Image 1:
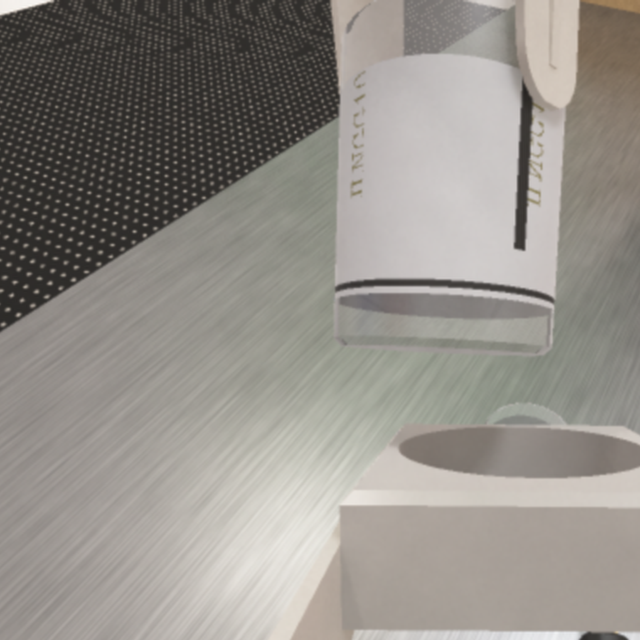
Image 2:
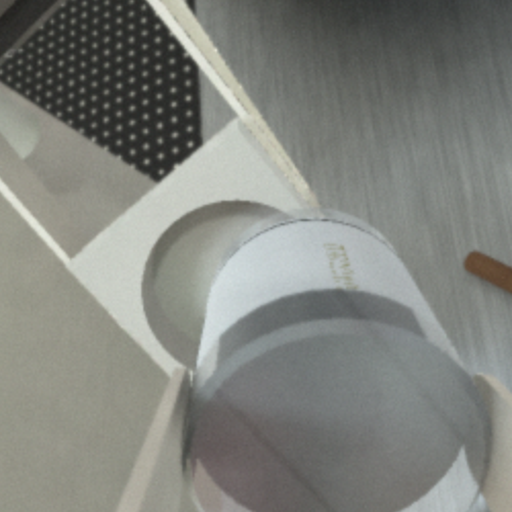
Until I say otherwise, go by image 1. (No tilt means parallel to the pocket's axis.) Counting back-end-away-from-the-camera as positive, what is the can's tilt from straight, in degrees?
3 degrees

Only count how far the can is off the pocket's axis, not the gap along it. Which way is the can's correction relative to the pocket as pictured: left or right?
Right

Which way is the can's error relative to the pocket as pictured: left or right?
Left

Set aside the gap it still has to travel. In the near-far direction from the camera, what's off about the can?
It's too far from the camera.

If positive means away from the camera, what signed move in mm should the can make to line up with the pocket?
-8.5 mm

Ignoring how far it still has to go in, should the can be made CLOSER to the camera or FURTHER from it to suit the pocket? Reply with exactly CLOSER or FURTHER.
CLOSER

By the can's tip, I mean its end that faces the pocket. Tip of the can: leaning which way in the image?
Left

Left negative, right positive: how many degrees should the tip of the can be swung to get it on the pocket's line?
2°
